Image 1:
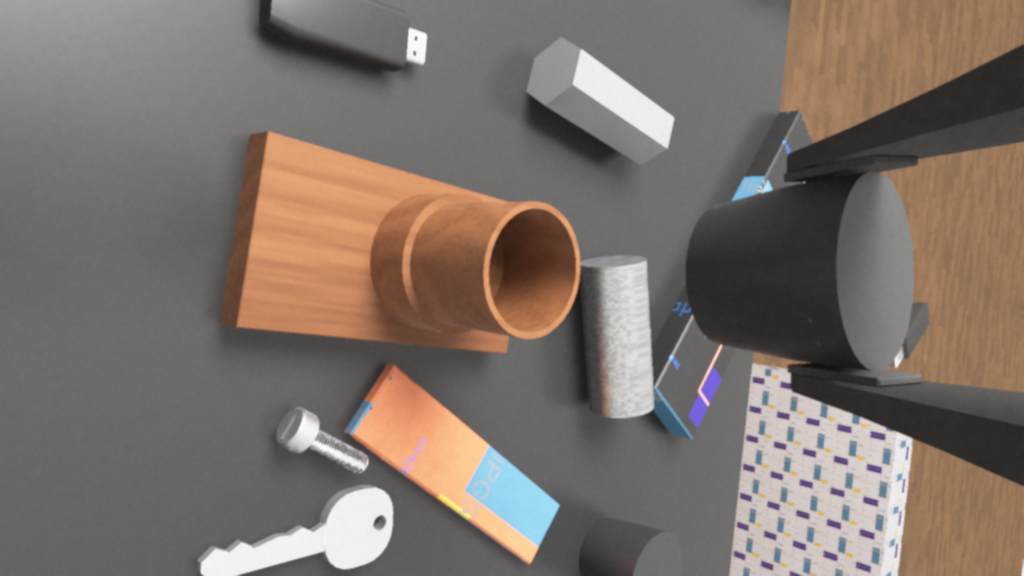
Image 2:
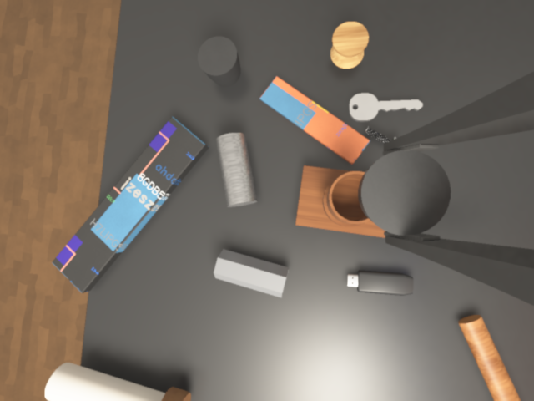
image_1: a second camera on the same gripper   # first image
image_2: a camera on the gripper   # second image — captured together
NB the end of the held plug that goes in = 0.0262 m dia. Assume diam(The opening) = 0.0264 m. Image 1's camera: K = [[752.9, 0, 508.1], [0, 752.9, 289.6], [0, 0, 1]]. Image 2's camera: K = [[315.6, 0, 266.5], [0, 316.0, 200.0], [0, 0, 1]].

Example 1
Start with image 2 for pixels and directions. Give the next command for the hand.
Swing the held plug's tail end 5° toward the top of the picture, pivoting on its leading end. Move the held plug 5 mm to the left and 2 mm toward the top of the picture. Then push it straight in.
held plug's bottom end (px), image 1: [724, 274]
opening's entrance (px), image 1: [534, 270]
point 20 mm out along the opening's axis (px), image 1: [608, 277]
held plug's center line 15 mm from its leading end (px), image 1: [816, 272]
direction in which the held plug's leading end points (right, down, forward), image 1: [-0.69, 0.01, 0.72]
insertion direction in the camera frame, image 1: [-0.69, -0.08, 0.72]
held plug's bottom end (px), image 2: [387, 193]
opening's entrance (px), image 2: [356, 197]
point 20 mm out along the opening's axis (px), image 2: [362, 194]
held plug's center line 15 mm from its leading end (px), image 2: [397, 193]
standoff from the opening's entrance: 48 mm
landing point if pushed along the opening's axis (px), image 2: [365, 201]
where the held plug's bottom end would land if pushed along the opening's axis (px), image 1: [518, 259]
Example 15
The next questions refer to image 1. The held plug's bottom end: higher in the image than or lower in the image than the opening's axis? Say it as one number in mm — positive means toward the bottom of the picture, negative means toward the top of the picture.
-2
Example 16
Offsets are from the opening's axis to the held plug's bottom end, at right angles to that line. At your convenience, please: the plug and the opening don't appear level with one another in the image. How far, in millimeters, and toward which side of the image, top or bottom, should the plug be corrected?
Toward the bottom, 2 mm
